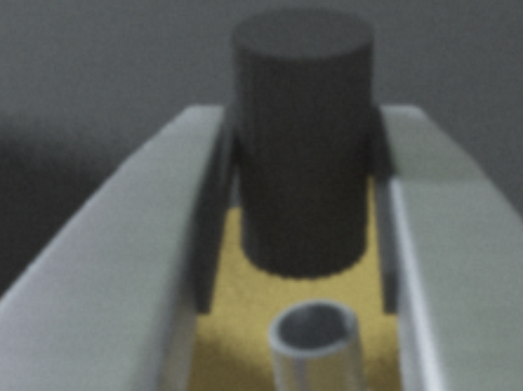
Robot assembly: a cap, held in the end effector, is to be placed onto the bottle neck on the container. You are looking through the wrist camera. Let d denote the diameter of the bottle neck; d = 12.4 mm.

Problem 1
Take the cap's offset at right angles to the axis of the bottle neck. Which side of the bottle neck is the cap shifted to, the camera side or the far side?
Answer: The far side, 5.2 mm.

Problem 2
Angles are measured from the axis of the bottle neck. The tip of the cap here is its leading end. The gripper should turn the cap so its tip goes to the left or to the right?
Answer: So the tip goes to the right.

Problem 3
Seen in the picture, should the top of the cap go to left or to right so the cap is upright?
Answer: left

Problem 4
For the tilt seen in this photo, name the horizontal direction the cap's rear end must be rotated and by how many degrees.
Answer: Left, 6°
